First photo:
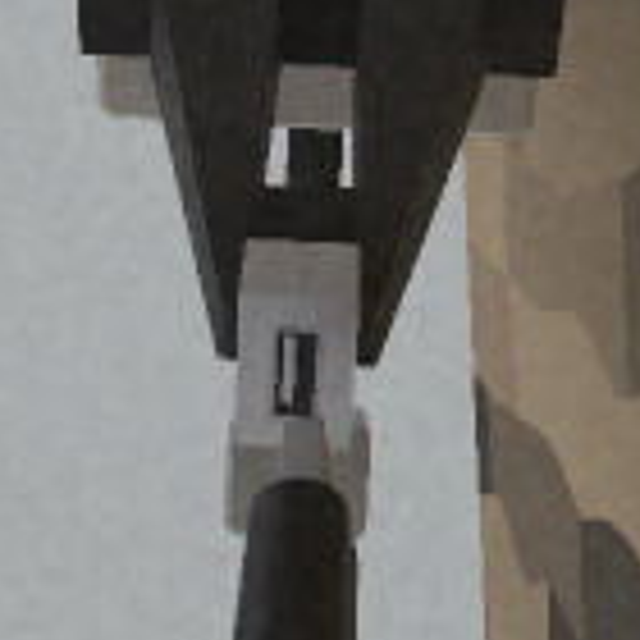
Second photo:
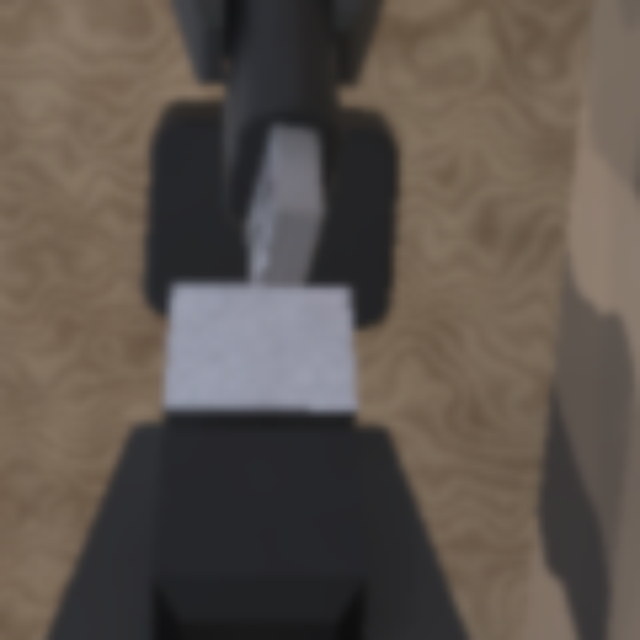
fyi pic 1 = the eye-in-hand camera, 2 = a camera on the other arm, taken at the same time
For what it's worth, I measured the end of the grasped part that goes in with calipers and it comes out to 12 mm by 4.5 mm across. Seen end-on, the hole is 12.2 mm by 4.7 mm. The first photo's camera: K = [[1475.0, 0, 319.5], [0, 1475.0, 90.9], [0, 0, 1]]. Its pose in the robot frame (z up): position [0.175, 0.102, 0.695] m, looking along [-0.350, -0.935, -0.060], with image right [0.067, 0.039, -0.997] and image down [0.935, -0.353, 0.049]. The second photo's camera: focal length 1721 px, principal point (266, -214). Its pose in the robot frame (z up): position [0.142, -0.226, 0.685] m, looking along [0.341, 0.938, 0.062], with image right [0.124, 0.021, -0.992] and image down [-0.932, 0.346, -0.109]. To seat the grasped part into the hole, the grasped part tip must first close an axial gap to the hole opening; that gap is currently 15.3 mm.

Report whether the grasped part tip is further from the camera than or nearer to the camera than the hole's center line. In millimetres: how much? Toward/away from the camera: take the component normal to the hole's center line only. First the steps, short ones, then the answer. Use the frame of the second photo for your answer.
Tip at (286, 261), hole at (260, 388)
Gap along the axis ≈ 15.3 mm
Pushed straight in, it lands at (287, 386)
Its miss has a component of 1.8 px nearer to the camera
Scale that way ≈ 9.11 px/mm
Offset = 1.8 / 9.11 = 0.2 mm
Answer: nearer, 0.2 mm

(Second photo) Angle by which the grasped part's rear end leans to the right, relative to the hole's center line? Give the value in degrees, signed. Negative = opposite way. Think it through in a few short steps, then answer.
Tip at (286, 261)
30 mm back along its center line: (279, 64)
If it were straight, that would be at (284, 71)
The difference has a component of 4.8 px to the left
At about 9.39 px/mm, that's 4.8 / 9.39 = 0.5 mm
Its rear end leans asin(0.5 / 30) = 1° that way, so its tip points to the right
Answer: -1

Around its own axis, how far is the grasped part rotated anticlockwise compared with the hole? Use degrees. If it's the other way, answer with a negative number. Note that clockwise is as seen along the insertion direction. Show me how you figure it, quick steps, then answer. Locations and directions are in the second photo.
Across its tip, its midline runs from (261, 258) to (310, 265)
Matched to the hole, that would run from (261, 261) to (310, 261)
So it's rolled about 11° anticlockwise
Answer: 11

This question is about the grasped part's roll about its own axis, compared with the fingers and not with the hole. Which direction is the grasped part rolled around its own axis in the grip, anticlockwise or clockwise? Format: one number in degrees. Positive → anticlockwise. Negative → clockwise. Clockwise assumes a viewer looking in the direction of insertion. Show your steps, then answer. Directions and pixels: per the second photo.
Across its tip, its midline runs from (261, 258) to (310, 265)
Square in the fingers, that would run from (261, 261) to (310, 261)
So it's rolled about 11° anticlockwise
Answer: 11

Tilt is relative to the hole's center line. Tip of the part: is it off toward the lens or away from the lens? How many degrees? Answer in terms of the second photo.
Away from the lens, 2°

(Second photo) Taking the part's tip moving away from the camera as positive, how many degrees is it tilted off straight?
2°
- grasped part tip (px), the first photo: (310, 459)
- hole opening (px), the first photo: (295, 375)
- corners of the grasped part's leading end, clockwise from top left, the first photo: (281, 418), (322, 414), (337, 499), (298, 503)
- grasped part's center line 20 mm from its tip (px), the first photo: (300, 595)
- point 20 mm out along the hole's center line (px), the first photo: (288, 485)
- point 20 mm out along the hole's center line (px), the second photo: (261, 229)
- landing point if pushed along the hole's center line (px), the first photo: (314, 377)
